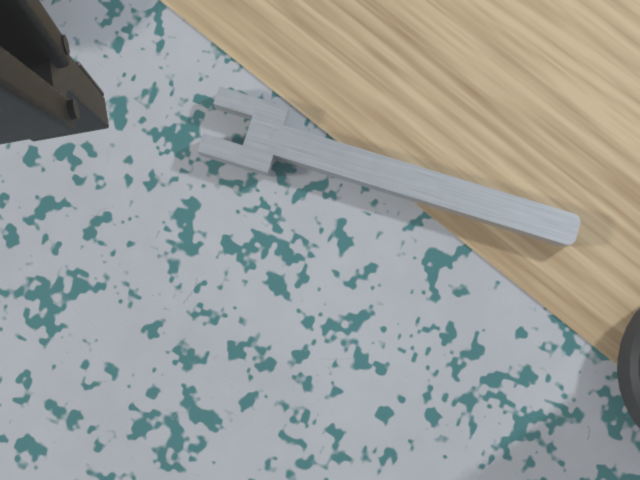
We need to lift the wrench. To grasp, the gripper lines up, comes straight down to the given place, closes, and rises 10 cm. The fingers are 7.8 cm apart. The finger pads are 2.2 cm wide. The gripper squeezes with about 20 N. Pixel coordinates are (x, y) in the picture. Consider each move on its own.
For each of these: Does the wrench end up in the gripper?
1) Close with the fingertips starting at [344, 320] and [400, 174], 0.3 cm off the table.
No
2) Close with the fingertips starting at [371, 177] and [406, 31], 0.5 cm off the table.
No
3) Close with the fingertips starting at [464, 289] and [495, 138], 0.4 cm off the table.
Yes
